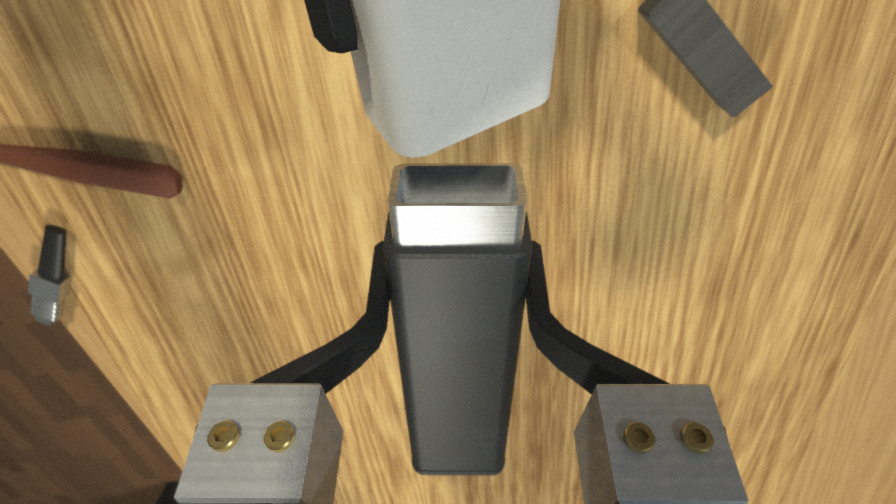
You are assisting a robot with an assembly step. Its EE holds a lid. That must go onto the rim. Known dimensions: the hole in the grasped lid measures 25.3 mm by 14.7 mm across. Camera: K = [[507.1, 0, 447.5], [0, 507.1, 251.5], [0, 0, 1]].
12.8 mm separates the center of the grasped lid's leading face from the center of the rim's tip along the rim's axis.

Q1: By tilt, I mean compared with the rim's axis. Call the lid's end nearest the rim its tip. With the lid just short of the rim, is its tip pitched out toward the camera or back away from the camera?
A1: Back away from the camera
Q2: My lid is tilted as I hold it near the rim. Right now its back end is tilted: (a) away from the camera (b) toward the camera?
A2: b
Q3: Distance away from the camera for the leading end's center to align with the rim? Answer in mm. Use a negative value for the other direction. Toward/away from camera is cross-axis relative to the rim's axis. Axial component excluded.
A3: -6
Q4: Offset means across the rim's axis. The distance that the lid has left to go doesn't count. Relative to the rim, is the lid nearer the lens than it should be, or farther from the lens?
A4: Farther
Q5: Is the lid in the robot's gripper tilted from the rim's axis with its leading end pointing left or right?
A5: right
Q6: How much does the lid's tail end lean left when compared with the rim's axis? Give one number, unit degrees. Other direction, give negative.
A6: 3
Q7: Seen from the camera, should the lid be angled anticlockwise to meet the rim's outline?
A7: No
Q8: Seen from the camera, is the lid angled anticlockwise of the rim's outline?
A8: Yes
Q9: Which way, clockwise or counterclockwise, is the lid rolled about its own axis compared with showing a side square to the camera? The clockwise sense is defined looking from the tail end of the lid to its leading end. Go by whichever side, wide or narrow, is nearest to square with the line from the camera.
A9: counterclockwise
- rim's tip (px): (457, 183)
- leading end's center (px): (457, 100)
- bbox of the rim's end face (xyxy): [386, 162, 528, 206]
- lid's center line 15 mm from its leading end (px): (451, 13)
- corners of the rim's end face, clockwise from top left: (393, 163), (521, 162), (528, 205), (386, 206)
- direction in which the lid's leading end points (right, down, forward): [0.07, 0.59, 0.81]
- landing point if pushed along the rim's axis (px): (457, 166)
